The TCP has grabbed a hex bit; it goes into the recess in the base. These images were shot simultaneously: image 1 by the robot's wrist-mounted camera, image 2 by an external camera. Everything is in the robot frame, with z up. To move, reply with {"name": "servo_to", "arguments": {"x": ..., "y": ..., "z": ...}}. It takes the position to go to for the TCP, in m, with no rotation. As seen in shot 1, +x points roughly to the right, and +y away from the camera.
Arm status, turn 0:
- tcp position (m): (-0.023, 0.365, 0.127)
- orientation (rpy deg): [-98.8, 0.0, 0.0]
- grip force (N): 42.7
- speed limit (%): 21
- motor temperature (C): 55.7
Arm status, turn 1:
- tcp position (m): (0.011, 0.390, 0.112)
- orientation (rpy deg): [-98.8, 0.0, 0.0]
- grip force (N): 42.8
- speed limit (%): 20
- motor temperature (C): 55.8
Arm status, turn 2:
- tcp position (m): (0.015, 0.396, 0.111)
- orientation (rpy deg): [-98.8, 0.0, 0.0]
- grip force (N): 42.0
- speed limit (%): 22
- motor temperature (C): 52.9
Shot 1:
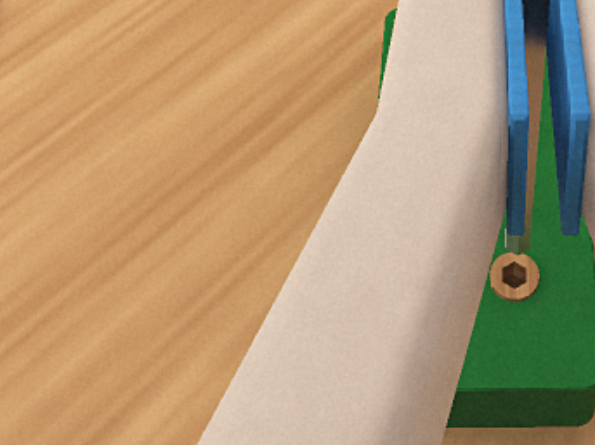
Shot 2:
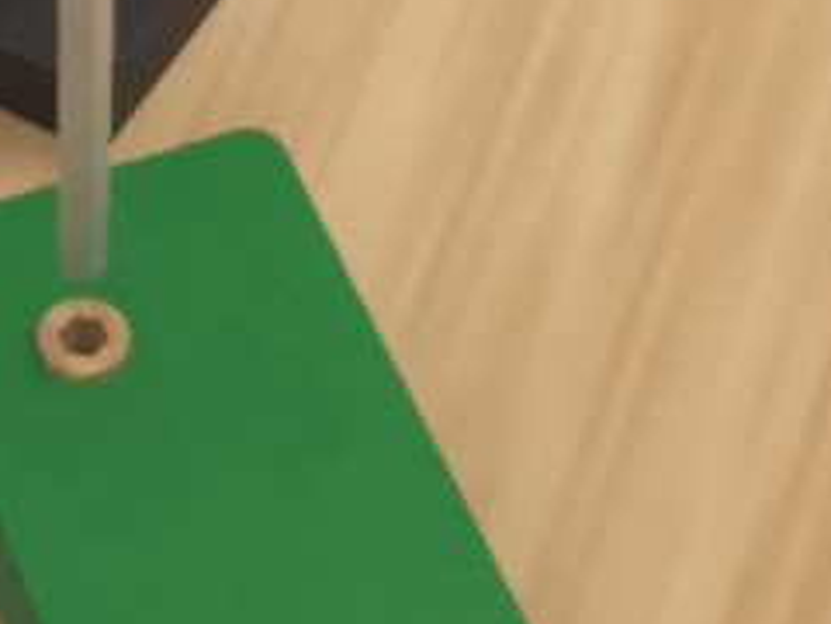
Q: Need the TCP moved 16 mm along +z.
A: {"name": "servo_to", "arguments": {"x": 0.015, "y": 0.396, "z": 0.127}}
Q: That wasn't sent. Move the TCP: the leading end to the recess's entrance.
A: {"name": "servo_to", "arguments": {"x": 0.015, "y": 0.396, "z": 0.101}}
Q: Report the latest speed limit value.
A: 22%
